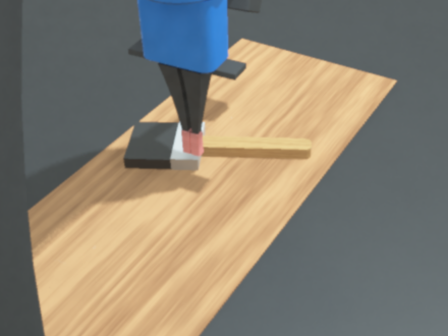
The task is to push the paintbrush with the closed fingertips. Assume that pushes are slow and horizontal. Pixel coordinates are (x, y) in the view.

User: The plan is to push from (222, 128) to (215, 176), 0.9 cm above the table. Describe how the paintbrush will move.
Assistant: It slides, and turns clockwise by about 45° (seen from above).

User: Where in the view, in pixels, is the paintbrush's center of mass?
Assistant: (197, 145)

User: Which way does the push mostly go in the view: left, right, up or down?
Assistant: down
